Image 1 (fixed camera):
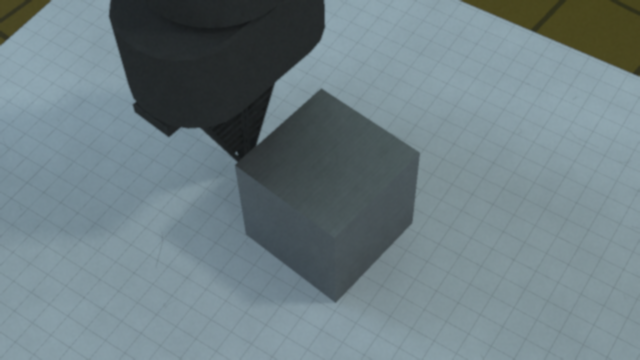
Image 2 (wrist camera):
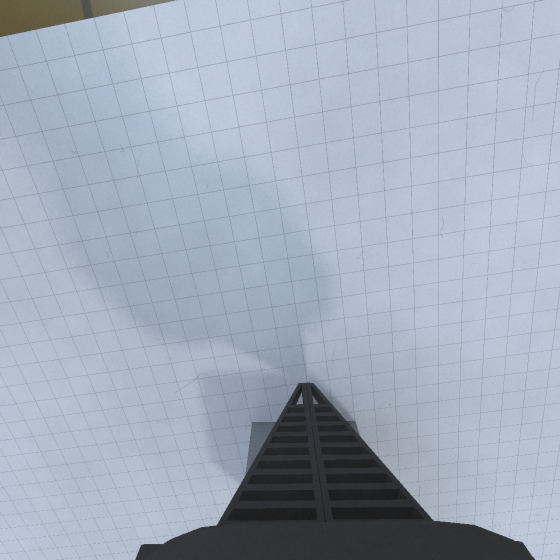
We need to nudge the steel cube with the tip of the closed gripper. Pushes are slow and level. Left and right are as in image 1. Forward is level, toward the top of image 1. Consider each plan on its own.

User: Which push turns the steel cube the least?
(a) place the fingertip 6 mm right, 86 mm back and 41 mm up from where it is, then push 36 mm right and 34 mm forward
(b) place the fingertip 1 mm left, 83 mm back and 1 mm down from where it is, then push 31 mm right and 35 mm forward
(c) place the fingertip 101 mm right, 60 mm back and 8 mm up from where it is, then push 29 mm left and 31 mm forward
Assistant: (b)
